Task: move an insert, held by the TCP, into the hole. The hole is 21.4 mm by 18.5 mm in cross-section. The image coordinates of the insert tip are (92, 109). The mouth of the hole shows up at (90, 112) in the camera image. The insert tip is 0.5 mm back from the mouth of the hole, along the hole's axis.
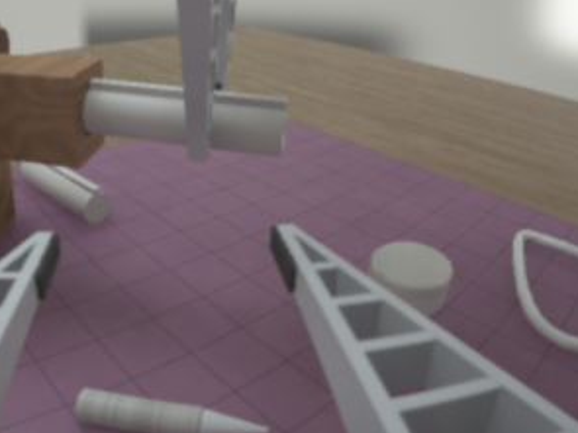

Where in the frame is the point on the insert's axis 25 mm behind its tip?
(154, 117)

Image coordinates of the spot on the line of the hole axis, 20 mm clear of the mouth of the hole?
(140, 116)

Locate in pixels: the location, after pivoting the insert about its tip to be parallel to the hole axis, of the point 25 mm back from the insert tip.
(155, 115)

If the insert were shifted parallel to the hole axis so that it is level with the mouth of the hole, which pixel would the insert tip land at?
(90, 109)

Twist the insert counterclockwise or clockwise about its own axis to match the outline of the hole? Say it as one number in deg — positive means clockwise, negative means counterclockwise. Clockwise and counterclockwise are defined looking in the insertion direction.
0

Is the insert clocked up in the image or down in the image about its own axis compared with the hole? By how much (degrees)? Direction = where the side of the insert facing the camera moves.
0°

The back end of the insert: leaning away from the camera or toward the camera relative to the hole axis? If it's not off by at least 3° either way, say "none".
none

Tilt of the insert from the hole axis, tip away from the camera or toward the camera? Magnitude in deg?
away, 1°

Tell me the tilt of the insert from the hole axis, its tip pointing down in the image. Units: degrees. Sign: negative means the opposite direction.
-2

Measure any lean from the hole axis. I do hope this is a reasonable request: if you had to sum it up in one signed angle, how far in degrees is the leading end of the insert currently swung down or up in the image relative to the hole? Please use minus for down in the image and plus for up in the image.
+2°
